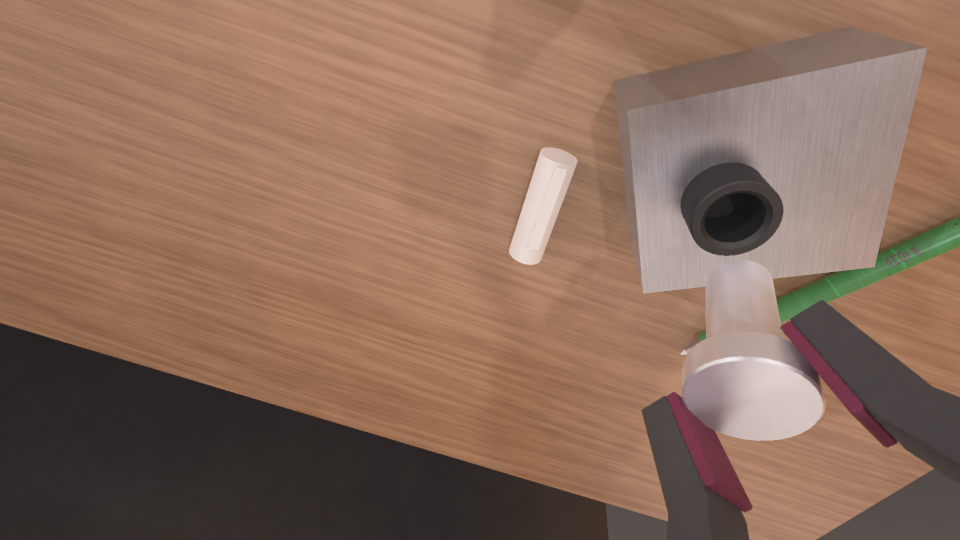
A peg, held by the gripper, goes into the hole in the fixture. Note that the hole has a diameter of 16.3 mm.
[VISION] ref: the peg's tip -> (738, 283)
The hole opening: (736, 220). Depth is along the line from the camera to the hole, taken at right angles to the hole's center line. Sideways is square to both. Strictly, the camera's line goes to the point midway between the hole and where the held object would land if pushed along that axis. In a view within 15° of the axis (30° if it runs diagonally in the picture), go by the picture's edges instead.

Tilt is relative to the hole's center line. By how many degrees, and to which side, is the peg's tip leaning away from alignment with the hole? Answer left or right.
12.3 degrees, right
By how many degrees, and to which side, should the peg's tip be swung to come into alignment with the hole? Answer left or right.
12.3 degrees, left
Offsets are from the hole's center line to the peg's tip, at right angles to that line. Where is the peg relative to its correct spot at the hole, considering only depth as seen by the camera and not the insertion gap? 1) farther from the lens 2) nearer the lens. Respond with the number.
1
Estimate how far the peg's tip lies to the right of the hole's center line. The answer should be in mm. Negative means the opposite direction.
-7.5
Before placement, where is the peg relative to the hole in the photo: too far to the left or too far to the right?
It's too far to the left.
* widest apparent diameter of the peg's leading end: 67 px
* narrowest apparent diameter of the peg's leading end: 47 px
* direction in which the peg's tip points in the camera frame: [0.35, -0.58, 0.73]
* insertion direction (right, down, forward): [0.13, -0.56, 0.82]
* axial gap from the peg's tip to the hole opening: 17.2 mm
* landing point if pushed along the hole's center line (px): (719, 249)
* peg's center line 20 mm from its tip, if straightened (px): (765, 335)
